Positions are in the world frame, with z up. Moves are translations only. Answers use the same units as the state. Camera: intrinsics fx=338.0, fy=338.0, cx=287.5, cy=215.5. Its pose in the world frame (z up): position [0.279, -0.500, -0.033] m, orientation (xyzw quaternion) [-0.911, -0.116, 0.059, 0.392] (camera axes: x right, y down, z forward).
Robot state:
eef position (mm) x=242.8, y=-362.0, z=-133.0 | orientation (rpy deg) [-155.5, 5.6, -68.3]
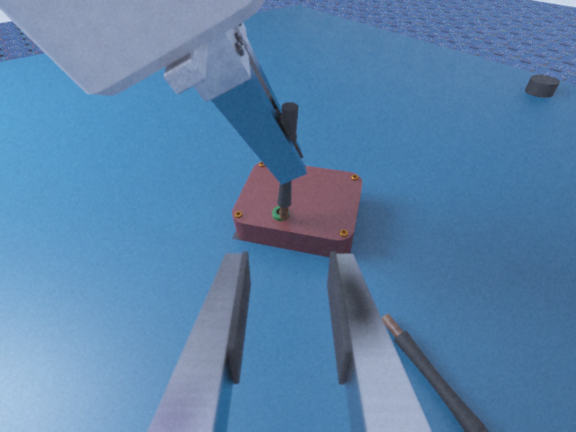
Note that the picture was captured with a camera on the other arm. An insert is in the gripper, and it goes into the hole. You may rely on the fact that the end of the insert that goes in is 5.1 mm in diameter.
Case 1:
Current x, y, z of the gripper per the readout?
x=242.8, y=-362.0, z=-133.0
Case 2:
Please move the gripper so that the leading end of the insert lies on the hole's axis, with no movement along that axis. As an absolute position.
x=239.9, y=-358.3, z=-132.6
